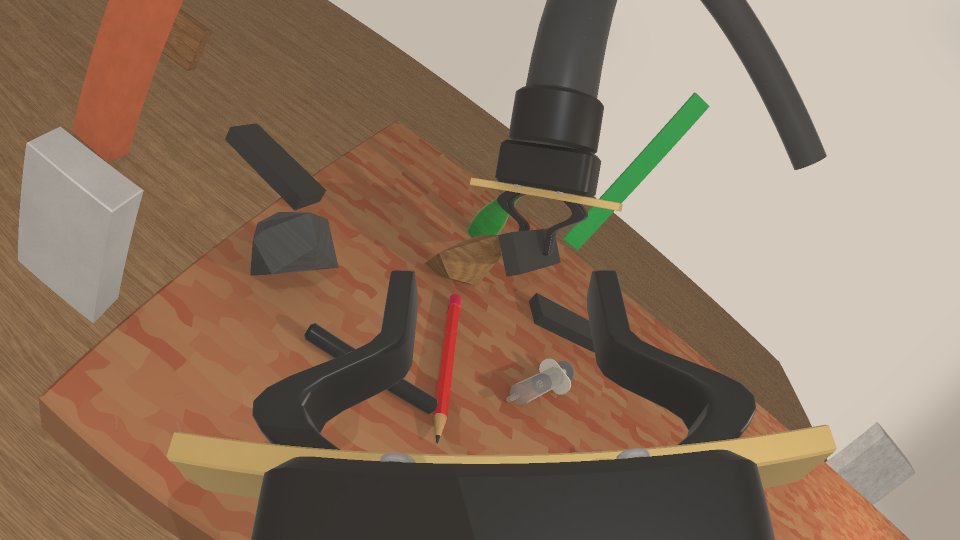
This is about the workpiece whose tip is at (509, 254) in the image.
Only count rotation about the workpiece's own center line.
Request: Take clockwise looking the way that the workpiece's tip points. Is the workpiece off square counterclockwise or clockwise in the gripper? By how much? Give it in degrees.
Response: clockwise, 22°

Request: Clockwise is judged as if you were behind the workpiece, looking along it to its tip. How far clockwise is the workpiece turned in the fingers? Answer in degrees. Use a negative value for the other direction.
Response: 22
